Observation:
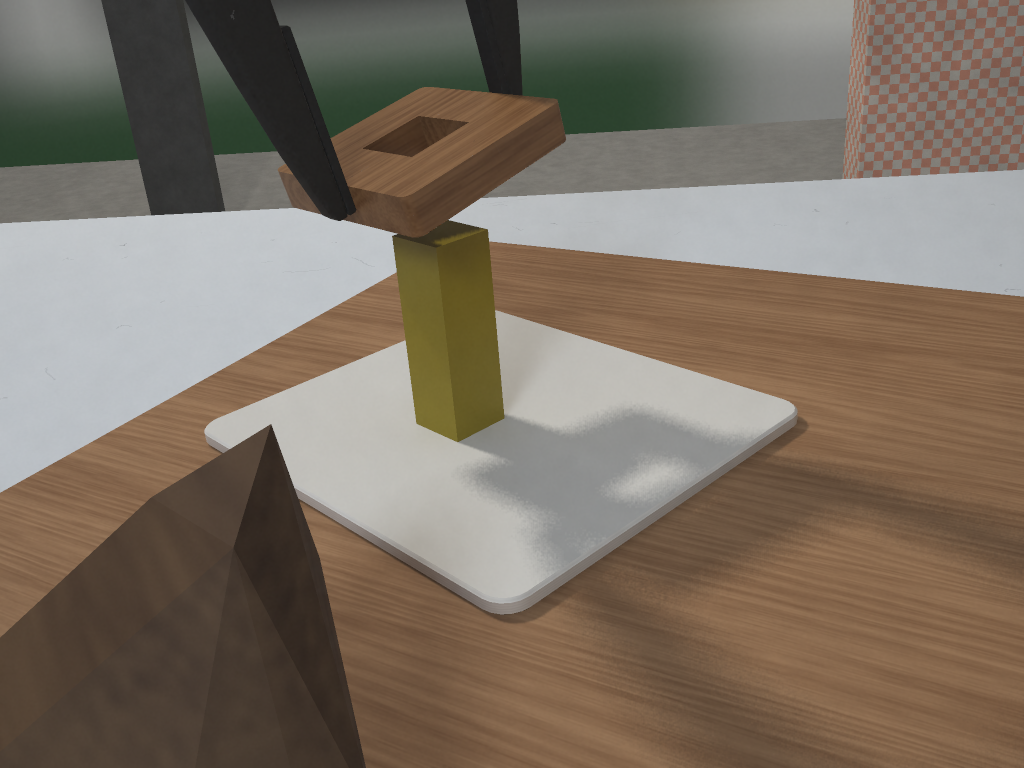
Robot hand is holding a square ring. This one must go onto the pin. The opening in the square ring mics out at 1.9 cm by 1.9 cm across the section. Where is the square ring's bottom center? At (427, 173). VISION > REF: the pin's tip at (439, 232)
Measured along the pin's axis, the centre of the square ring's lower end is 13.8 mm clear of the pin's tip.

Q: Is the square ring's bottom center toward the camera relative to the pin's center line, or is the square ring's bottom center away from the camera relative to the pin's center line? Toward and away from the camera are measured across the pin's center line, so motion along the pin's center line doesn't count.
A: Away
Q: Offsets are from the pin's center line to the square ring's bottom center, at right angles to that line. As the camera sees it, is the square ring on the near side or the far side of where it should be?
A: the far side
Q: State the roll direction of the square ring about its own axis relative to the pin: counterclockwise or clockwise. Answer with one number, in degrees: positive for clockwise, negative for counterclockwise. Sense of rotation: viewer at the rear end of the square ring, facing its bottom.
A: -0.3
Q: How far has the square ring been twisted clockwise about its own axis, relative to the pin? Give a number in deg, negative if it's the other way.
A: -0.3
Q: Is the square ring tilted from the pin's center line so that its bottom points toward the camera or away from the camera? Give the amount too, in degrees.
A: 8.3 degrees away
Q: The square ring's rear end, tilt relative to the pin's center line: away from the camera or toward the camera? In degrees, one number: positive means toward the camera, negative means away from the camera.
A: 8.3
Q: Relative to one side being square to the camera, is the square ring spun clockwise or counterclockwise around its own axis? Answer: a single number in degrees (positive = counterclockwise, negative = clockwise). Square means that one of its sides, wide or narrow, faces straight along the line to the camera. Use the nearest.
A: 35.5
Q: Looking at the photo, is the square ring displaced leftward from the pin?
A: Yes
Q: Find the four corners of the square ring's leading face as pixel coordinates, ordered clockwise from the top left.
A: (288, 207), (433, 121), (570, 138), (419, 240)
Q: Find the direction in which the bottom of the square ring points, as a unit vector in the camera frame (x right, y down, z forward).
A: [0.24, 0.80, 0.56]
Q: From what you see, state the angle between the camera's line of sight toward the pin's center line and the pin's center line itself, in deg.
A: 73.3
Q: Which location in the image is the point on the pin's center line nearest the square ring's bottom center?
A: (433, 177)
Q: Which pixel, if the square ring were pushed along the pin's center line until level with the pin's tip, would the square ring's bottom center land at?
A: (433, 227)
